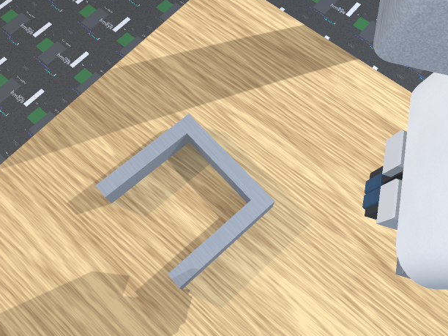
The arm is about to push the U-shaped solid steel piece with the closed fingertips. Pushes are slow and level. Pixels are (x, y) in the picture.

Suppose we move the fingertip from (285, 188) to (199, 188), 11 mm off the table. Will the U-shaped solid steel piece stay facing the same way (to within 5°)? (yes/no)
no
